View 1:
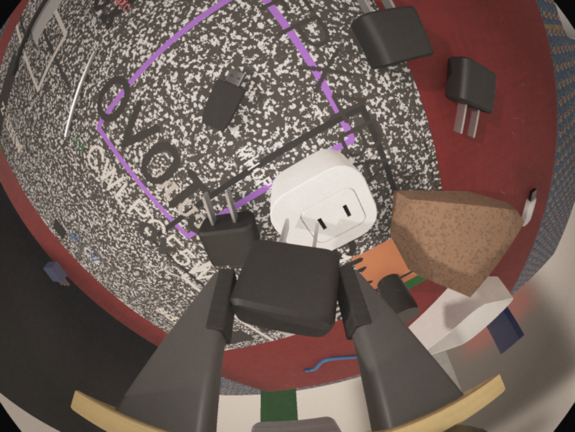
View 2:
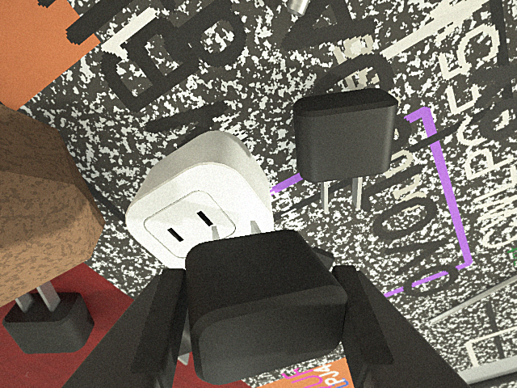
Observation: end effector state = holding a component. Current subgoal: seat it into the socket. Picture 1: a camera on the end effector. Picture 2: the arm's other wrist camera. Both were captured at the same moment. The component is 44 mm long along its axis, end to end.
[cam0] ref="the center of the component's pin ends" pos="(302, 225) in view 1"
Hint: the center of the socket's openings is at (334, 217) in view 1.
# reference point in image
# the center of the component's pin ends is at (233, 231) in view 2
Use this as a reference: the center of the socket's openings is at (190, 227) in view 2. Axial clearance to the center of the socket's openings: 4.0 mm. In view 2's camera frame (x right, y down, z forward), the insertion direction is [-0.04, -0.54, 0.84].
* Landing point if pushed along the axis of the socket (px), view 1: (301, 220)
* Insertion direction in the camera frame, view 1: [-0.04, -0.54, 0.84]
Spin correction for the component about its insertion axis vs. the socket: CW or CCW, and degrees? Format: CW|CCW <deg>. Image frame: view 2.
CCW 33
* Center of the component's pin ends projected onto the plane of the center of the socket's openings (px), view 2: (234, 223)
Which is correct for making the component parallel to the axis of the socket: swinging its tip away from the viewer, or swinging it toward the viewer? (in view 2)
Toward
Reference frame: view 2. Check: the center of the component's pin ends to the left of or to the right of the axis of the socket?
Right
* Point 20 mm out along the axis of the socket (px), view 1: (346, 246)
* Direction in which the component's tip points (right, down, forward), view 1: [0.20, -0.65, 0.73]
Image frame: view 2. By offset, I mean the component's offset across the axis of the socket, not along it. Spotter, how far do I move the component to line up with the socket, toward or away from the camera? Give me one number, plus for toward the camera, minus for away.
-4.2 mm
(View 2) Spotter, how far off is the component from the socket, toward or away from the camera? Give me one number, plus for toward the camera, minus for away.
+4.2 mm
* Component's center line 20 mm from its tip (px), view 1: (293, 263)
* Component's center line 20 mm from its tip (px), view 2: (248, 267)
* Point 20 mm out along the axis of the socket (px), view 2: (178, 272)
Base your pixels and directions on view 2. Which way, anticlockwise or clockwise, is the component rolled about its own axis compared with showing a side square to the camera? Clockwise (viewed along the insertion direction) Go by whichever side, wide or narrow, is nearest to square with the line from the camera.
Clockwise
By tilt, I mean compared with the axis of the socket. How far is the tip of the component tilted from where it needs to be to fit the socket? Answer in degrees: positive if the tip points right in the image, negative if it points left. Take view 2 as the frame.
-11°
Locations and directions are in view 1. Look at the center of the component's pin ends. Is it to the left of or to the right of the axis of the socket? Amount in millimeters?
14.6 mm left
